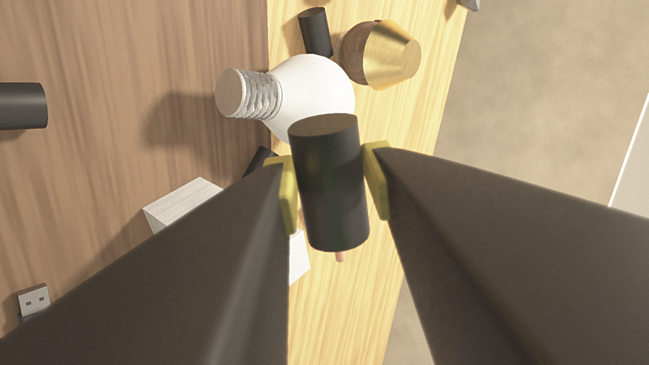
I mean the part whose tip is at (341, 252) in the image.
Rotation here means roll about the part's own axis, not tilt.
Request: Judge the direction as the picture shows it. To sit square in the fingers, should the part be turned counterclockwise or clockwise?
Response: counterclockwise

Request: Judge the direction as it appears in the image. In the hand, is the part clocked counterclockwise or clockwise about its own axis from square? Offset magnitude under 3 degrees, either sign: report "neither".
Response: clockwise

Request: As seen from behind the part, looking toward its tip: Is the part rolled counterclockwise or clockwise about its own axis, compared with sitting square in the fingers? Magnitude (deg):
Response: clockwise, 10.6 degrees

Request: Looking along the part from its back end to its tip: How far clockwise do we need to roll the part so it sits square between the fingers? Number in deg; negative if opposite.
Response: -10.6
